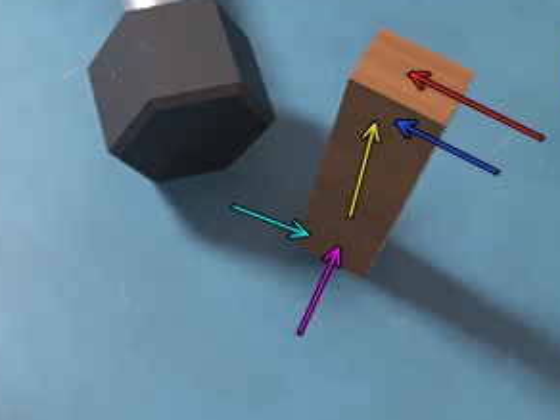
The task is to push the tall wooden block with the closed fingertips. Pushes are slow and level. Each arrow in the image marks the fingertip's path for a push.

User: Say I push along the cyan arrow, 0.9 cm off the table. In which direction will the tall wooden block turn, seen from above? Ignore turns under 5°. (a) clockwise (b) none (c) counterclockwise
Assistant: c

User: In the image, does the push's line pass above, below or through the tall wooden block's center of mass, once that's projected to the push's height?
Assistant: Below it

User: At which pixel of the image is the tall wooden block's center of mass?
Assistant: [371, 171]

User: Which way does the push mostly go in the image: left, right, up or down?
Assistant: right

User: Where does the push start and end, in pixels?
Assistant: From [233, 206] to [307, 234]
